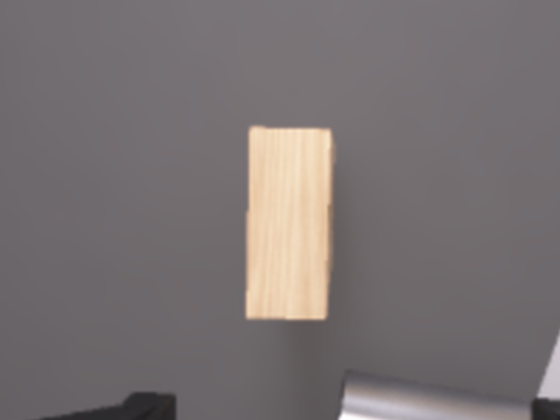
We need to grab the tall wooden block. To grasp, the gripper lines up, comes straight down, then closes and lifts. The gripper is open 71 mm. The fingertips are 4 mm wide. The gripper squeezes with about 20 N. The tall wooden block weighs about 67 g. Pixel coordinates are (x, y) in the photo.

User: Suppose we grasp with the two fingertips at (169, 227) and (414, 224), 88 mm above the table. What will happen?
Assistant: It's held firmly, and lifts cleanly.
